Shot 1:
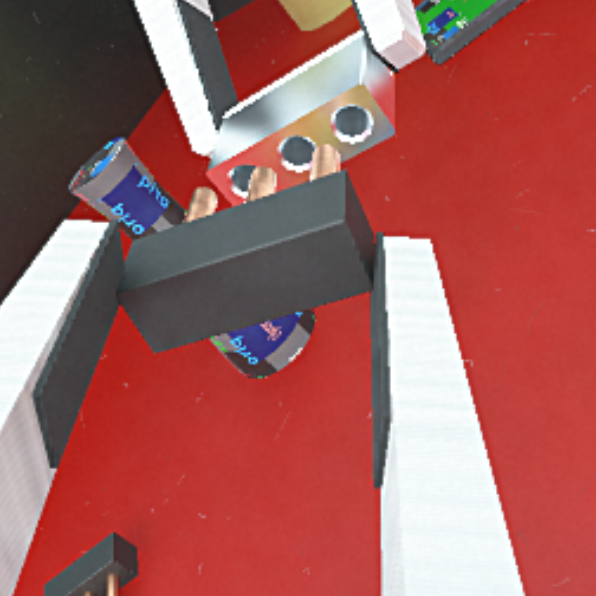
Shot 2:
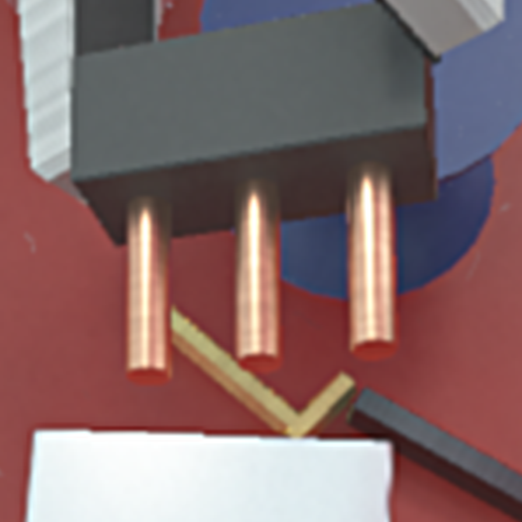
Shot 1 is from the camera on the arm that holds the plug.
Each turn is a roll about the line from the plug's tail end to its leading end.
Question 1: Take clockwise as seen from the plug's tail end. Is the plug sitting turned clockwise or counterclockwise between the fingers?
counterclockwise
